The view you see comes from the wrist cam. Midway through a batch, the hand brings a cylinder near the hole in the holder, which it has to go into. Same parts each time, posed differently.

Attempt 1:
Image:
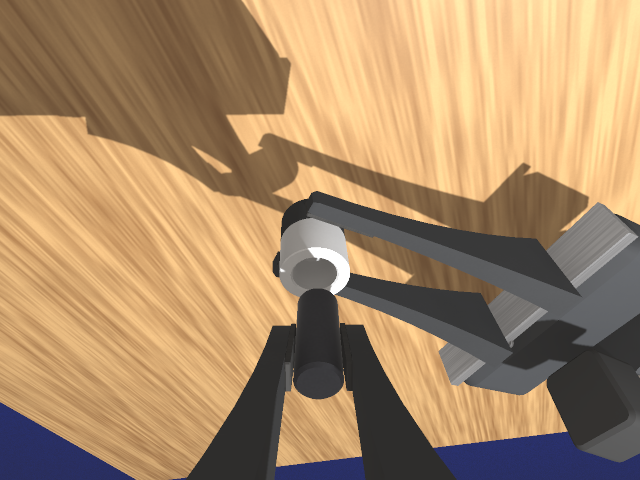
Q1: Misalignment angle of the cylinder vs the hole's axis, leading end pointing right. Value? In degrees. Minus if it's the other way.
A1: 1.5

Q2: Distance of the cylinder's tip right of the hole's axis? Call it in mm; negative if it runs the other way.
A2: 0.5

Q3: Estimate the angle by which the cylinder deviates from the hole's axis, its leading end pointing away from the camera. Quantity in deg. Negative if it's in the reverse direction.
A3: 11.5
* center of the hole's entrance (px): (314, 275)
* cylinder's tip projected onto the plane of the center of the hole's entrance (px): (316, 284)
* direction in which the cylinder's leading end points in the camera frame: [-0.01, -0.46, 0.89]

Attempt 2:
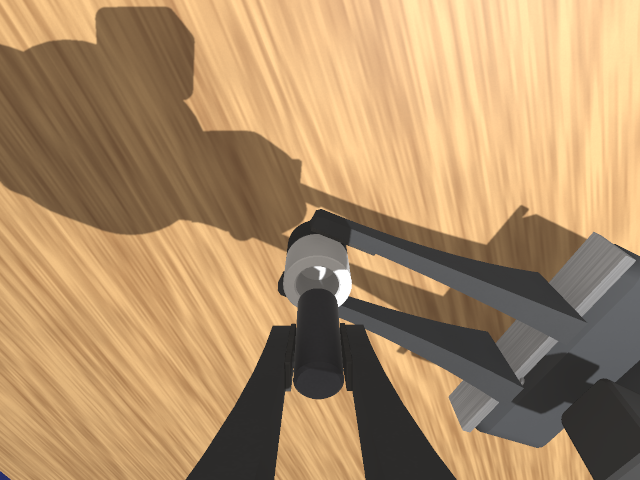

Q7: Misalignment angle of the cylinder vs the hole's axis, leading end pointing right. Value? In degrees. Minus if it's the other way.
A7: 0.0

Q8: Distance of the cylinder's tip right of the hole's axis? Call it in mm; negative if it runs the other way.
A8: 0.0

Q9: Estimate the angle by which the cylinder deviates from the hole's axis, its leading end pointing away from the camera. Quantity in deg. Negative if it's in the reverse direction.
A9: 0.0
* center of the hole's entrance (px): (317, 285)
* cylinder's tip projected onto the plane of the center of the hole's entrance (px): (317, 285)
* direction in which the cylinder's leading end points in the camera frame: [-0.01, -0.46, 0.89]

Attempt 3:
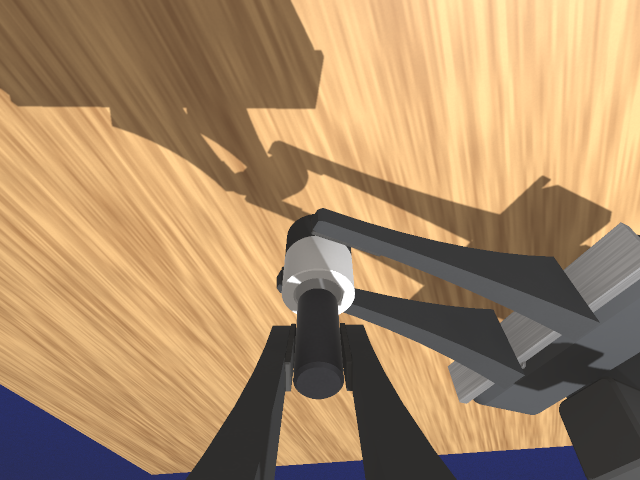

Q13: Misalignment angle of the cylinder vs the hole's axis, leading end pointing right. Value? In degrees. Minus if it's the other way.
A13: -0.6

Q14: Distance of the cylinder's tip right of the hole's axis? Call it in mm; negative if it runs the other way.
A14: -0.2

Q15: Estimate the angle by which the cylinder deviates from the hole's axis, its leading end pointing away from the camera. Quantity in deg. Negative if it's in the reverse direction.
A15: 12.4
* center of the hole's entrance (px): (318, 295)
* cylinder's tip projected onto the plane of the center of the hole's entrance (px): (317, 299)
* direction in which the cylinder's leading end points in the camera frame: [-0.01, -0.46, 0.89]

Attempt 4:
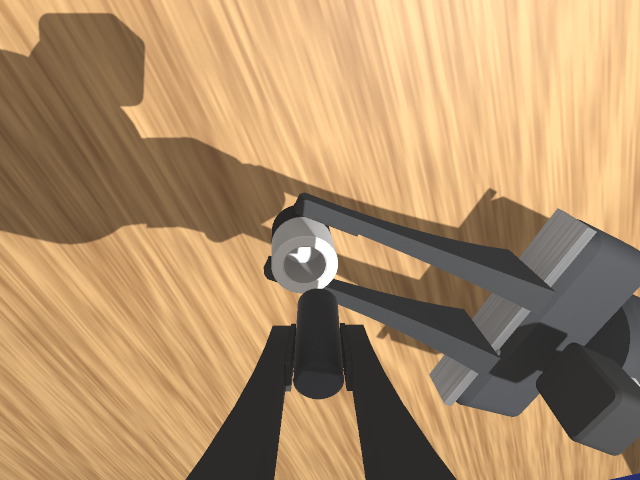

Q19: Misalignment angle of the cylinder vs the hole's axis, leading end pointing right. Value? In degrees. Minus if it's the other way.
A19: 4.9

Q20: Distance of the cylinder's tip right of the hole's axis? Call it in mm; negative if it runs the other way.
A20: 2.6
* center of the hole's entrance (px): (305, 266)
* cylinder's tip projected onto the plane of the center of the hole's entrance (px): (313, 275)
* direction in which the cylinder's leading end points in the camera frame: [-0.01, -0.46, 0.89]

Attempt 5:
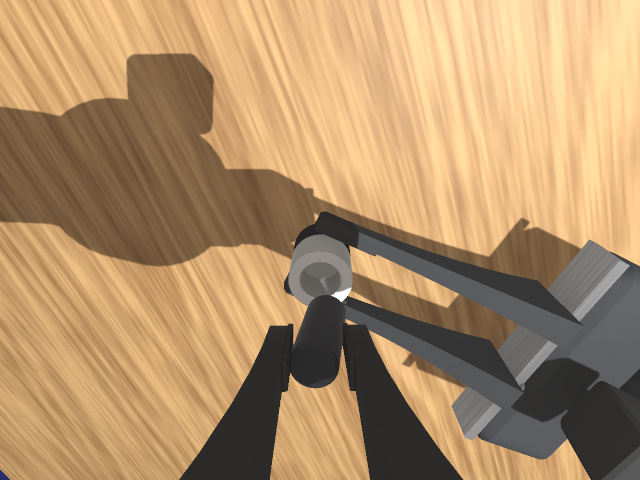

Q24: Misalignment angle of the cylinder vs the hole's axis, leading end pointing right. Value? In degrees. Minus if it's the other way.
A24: 5.5

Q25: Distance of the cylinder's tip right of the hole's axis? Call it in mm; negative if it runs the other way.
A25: 2.7

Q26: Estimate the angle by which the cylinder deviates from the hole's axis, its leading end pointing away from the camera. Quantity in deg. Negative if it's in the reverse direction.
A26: 9.8
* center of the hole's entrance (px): (320, 281)
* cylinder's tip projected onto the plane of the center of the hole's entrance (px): (327, 284)
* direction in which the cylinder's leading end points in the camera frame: [0.12, -0.23, 0.97]

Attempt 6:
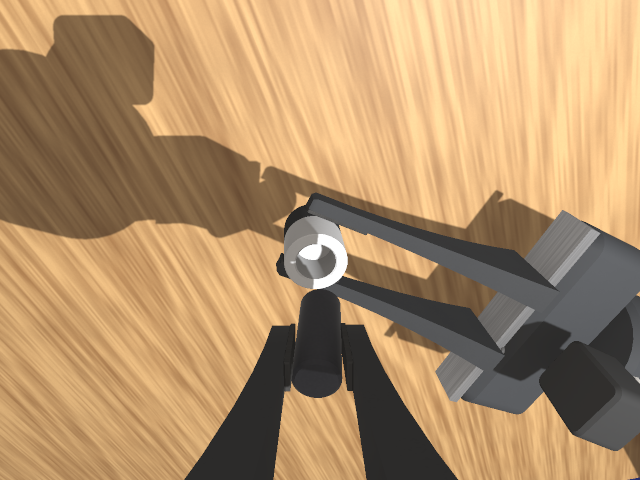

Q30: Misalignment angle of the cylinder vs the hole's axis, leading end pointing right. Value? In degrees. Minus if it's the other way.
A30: 5.8

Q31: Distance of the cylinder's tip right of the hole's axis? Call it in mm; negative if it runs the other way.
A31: -0.3

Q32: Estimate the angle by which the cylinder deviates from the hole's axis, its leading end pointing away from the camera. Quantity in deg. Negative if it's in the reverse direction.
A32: 2.2
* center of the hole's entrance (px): (316, 262)
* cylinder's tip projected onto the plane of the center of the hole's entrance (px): (315, 267)
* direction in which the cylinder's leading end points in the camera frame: [0.03, -0.43, 0.90]
